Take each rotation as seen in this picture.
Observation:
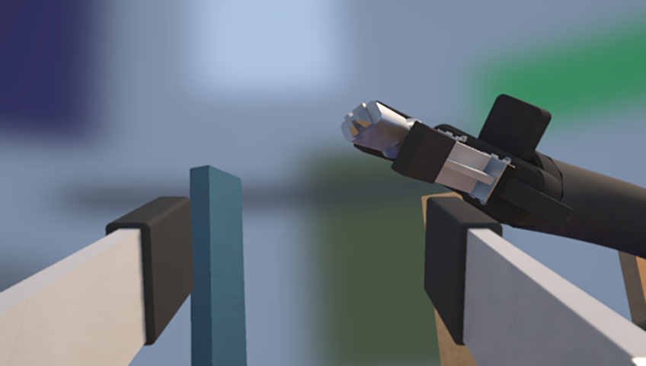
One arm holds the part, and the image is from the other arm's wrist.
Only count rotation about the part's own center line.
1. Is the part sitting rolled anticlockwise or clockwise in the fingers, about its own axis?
clockwise

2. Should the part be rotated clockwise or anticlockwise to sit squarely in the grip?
anticlockwise
